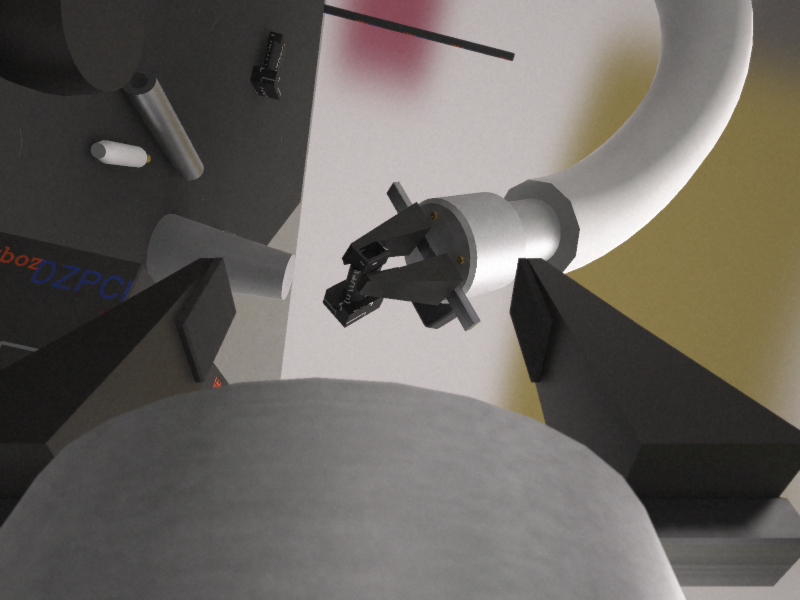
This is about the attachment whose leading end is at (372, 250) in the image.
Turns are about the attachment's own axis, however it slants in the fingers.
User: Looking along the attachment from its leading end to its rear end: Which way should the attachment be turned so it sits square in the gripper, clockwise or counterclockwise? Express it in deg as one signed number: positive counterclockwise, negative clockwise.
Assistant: -12
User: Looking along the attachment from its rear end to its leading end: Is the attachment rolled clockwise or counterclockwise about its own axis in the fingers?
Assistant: Clockwise
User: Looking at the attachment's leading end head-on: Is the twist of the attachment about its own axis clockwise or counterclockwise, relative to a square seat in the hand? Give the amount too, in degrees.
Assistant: 12 deg counterclockwise
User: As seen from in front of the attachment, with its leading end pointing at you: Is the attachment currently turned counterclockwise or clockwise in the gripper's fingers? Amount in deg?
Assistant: 12 deg counterclockwise
